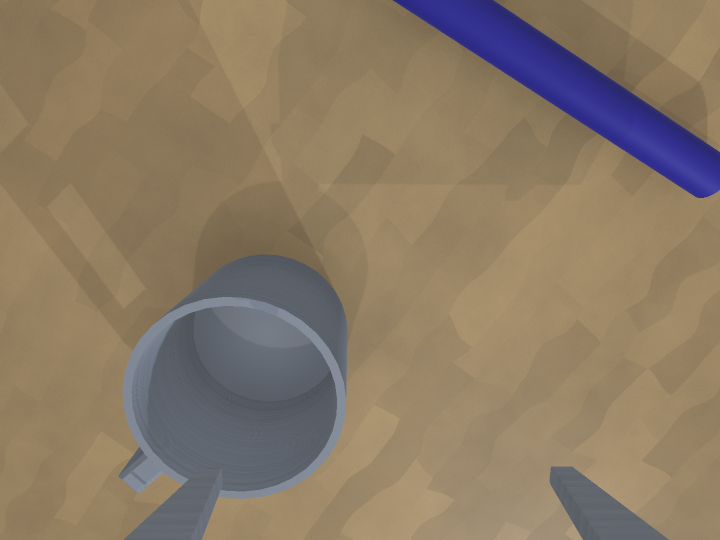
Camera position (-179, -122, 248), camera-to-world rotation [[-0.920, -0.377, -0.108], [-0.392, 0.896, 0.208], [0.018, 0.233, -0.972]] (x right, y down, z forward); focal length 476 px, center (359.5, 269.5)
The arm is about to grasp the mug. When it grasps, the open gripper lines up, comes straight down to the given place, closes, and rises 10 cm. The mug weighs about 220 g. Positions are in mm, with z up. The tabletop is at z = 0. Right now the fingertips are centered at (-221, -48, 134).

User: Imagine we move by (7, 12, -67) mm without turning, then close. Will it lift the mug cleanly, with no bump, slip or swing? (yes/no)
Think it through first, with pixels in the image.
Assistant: Open fingertips: (239, 387) and (456, 386)
Their height above the table: 67 mm
Way in: clear.
The fingers overlap it by 11 mm from their tips.
Width at the pads: 3 mm
Once gripped, the pads press on it about 5° from head-on.
Weight: about 220 g
Center of mass: (249, 362), 46 mm horizontally from the middle of where it's gripped
The pads can hold that.
Answer: yes

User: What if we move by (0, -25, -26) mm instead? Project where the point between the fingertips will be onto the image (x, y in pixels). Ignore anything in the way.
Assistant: (412, 356)

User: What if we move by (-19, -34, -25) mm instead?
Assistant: (479, 354)

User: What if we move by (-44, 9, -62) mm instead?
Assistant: (464, 430)

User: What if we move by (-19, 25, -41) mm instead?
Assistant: (397, 475)
